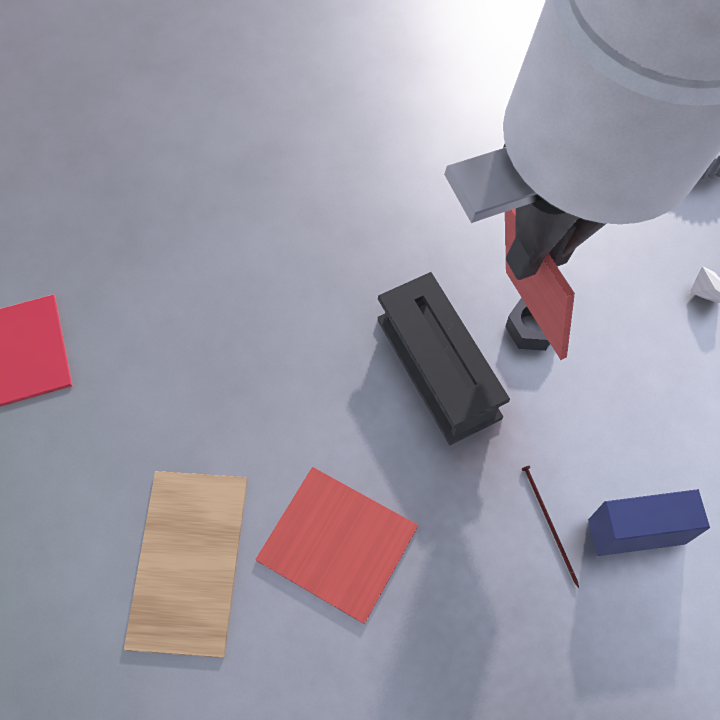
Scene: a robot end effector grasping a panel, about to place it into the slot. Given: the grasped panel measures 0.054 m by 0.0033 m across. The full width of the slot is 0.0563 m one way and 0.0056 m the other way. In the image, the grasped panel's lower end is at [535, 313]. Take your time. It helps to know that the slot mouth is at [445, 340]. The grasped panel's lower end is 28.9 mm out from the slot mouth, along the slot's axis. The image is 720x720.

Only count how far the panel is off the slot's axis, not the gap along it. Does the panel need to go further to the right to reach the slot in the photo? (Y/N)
N

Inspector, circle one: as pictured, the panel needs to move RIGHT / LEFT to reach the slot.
Left

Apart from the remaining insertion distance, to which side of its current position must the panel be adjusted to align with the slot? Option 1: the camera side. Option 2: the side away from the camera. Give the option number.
1

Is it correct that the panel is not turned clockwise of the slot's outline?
No

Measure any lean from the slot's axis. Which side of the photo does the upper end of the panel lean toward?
The left.

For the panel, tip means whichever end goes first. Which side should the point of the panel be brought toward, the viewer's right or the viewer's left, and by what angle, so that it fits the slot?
The viewer's left, 8.4°

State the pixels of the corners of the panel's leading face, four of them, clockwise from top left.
[505, 272], [511, 269], [567, 357], [560, 360]

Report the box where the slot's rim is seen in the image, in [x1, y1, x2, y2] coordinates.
[414, 295, 477, 388]

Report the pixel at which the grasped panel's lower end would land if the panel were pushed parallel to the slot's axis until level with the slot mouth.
[525, 340]
